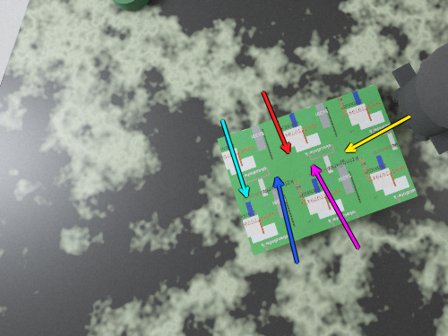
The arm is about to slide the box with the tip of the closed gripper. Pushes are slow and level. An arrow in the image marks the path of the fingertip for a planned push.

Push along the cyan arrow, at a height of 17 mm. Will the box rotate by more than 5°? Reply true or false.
true

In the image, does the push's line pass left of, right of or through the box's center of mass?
Left of it

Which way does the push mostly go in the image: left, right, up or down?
down

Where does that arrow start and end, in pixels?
From [222, 120] to [246, 195]
